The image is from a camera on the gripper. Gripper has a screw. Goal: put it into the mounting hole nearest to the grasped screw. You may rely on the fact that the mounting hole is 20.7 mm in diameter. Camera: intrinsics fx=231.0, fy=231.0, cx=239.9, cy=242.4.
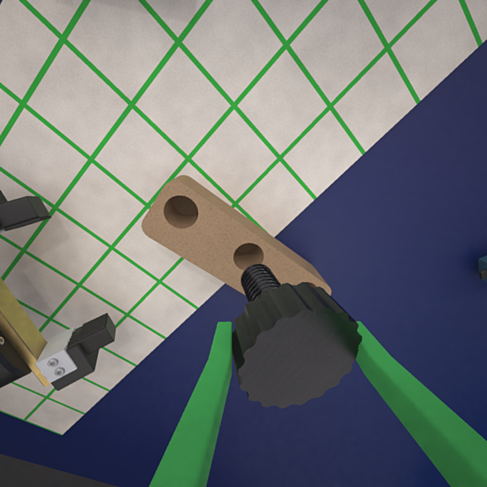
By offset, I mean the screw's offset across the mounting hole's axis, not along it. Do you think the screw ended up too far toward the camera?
No
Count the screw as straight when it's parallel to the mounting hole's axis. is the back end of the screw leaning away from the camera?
yes
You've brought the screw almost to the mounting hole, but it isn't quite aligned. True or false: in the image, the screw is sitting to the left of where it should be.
False
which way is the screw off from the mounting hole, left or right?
right
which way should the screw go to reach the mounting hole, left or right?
left
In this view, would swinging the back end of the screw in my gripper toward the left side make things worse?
No
